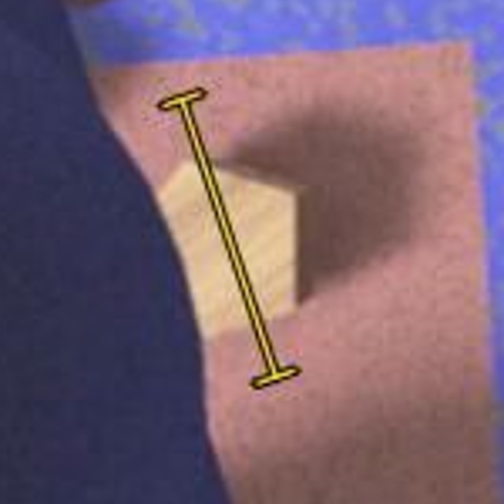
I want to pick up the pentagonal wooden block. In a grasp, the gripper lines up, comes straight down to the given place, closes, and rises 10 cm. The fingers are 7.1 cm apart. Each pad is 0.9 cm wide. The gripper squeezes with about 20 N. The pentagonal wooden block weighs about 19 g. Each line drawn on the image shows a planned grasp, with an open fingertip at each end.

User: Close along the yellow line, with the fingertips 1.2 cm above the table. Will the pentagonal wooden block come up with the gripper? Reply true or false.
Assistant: true
